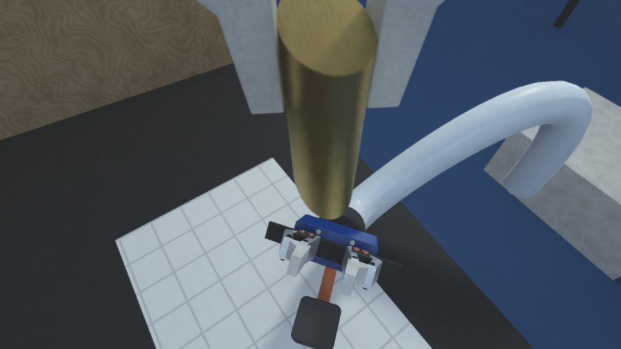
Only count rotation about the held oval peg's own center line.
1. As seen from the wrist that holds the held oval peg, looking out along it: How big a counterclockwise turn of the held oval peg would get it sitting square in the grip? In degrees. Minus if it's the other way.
-6.5

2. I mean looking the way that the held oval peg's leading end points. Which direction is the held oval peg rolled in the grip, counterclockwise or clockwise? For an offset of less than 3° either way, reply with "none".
counterclockwise

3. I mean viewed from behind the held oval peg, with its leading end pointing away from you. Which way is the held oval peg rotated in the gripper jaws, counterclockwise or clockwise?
counterclockwise

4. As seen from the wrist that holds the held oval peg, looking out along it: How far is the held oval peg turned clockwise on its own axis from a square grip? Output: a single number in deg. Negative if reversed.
-6.5

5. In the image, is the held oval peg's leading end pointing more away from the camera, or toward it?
away
